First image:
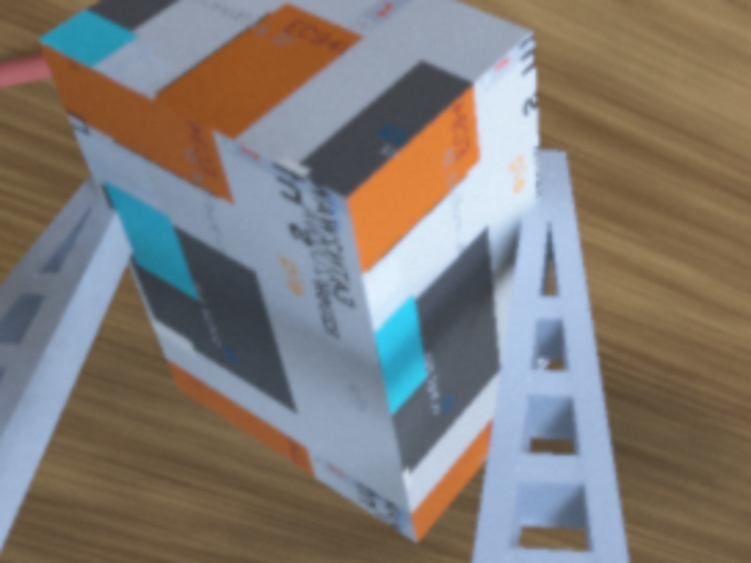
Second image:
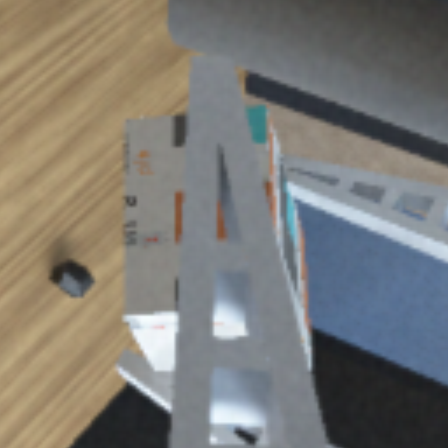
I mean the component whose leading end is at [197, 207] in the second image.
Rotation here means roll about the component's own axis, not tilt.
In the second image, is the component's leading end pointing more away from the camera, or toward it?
toward

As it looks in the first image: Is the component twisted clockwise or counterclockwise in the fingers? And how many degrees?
clockwise, 30°

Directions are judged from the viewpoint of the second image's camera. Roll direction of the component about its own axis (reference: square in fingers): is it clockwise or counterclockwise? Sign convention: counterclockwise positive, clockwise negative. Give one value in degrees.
+30
